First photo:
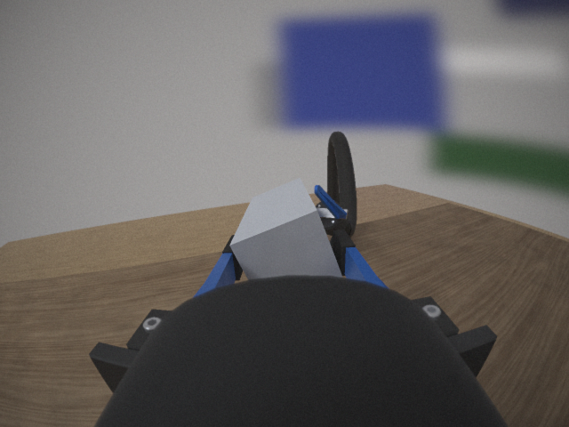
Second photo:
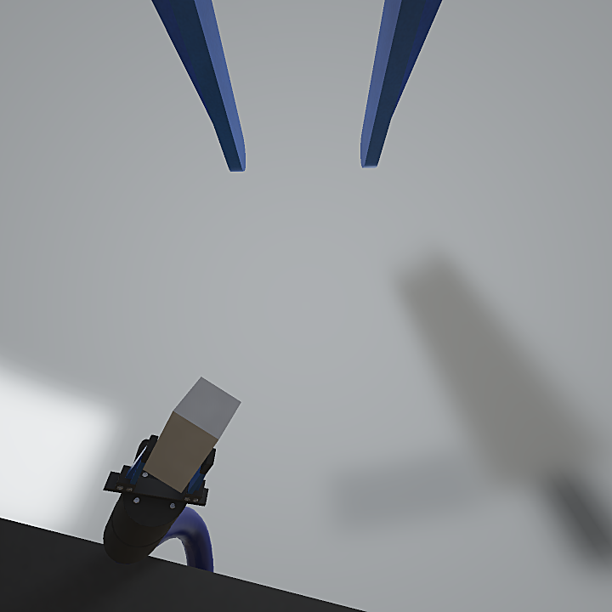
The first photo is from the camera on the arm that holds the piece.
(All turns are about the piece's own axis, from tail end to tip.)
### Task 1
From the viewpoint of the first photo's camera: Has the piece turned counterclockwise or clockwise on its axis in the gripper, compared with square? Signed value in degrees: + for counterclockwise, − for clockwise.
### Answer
20
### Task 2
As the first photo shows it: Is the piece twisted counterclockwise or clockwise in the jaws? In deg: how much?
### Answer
20 deg counterclockwise
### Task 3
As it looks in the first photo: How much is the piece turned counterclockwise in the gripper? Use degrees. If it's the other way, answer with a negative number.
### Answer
20
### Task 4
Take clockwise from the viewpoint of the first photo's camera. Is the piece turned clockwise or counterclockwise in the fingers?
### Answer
counterclockwise
